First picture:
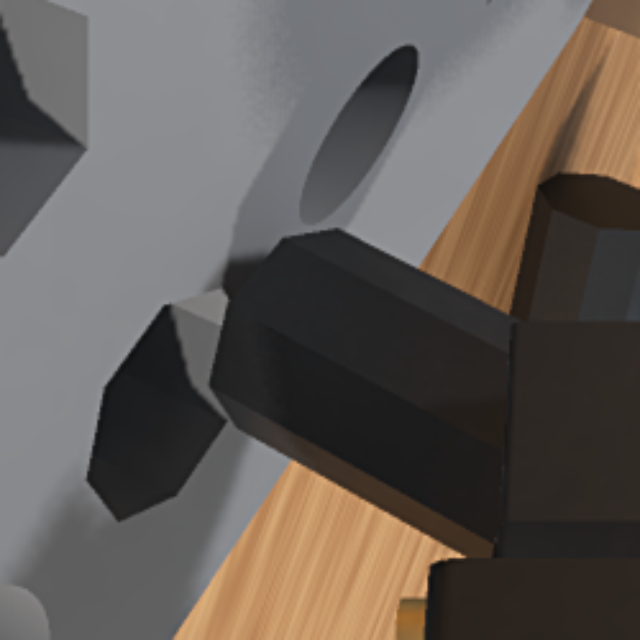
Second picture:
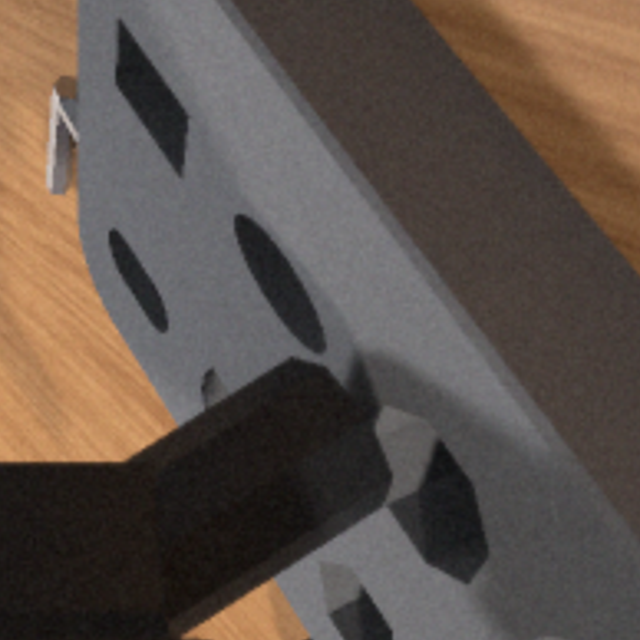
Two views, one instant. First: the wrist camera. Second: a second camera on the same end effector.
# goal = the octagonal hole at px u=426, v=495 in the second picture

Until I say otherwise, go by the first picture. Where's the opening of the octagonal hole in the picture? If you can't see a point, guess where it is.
[170, 405]

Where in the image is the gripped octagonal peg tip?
[287, 328]

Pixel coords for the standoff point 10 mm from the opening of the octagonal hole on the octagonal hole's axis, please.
[284, 457]

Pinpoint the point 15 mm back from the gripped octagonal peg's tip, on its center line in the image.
[445, 412]

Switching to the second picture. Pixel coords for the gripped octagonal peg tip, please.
[337, 431]

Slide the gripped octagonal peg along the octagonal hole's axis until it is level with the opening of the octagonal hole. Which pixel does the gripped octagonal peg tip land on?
[373, 414]

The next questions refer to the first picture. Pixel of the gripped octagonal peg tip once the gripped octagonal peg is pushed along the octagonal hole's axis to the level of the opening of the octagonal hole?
[242, 308]

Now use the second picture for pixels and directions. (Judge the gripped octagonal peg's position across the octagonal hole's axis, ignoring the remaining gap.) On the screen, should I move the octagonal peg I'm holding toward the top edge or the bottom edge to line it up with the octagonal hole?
bottom

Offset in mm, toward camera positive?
-2.6 mm

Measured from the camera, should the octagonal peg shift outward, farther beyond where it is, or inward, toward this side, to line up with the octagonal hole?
Inward

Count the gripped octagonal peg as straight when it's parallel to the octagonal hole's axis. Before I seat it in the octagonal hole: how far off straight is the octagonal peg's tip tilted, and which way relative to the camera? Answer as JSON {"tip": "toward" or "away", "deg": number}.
{"tip": "toward", "deg": 2}

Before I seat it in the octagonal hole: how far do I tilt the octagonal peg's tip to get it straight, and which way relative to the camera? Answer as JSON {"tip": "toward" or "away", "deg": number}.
{"tip": "away", "deg": 2}

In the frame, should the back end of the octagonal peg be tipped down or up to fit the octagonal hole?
up
